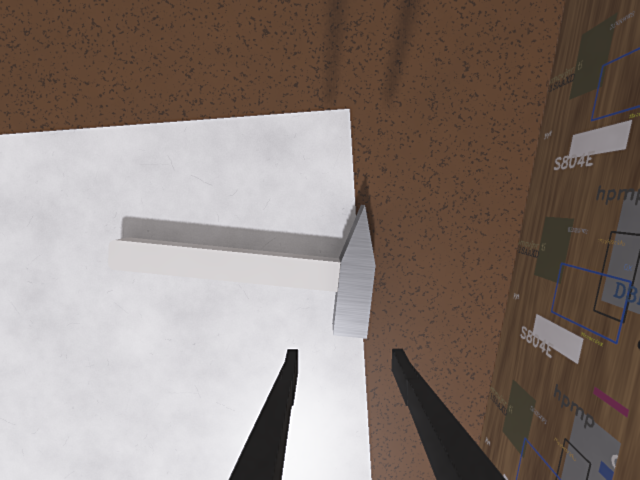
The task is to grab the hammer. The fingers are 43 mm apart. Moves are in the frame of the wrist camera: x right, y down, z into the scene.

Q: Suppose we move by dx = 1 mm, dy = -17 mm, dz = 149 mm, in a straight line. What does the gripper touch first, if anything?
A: The hammer

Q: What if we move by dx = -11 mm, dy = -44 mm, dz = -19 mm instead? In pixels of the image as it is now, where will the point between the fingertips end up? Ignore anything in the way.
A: (320, 268)

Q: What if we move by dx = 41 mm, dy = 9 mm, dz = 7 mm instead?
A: (427, 372)

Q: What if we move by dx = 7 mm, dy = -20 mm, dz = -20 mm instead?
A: (365, 327)

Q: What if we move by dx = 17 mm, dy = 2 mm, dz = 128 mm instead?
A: (354, 309)

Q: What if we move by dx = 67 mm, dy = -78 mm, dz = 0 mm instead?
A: (490, 190)

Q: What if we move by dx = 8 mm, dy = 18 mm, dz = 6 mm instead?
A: (361, 392)

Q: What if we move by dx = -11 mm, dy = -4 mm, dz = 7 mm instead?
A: (321, 346)

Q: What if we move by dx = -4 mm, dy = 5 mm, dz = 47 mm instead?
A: (333, 340)
